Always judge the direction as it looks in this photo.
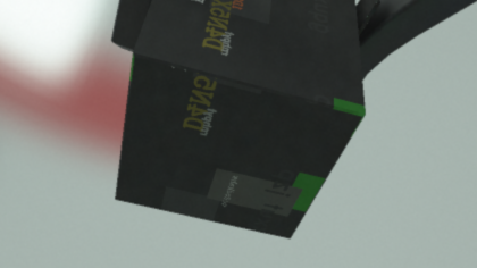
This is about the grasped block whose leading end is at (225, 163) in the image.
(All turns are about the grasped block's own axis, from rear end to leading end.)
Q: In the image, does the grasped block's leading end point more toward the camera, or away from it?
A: toward
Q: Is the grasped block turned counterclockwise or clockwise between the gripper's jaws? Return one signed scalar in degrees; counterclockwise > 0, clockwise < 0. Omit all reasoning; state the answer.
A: 5
